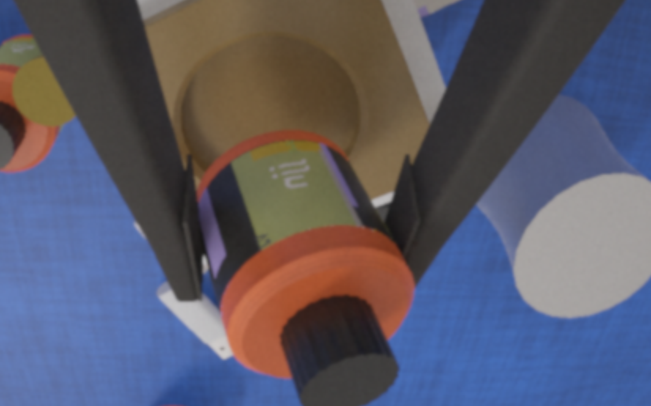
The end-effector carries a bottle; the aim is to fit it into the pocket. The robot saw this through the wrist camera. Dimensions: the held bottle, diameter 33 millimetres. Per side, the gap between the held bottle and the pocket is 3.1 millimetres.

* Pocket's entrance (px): (271, 124)
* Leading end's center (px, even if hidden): (272, 191)
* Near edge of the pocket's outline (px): (266, 38)
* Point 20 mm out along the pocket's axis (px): (273, 170)
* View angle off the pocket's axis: 26°
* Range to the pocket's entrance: 14.2 cm
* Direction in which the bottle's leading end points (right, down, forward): [-0.26, -0.69, 0.67]
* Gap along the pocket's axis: 14.4 mm
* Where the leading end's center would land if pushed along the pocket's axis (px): (271, 157)

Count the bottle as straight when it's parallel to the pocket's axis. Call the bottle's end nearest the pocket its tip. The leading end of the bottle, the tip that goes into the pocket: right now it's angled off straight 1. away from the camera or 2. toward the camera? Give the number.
2

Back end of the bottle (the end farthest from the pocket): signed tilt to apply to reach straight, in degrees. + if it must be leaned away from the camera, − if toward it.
-9°

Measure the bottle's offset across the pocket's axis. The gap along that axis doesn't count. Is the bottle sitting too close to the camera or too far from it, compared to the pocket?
Too far

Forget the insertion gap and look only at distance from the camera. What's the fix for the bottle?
Move it toward the camera.

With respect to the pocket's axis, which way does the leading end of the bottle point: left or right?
Left

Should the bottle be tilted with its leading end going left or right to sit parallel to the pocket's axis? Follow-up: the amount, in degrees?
Right, 13°
